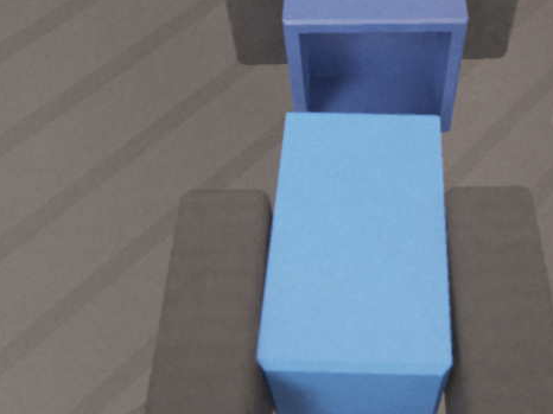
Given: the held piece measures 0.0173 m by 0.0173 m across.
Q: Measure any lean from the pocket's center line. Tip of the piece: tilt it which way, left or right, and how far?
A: 3° to the left
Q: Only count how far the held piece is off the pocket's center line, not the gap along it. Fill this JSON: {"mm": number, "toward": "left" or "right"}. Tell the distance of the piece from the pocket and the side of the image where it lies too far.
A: {"mm": 1.7, "toward": "left"}
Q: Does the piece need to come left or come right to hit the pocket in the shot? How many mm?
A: Right, 1.7 mm
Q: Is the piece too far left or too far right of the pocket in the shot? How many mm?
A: Left, 1.7 mm
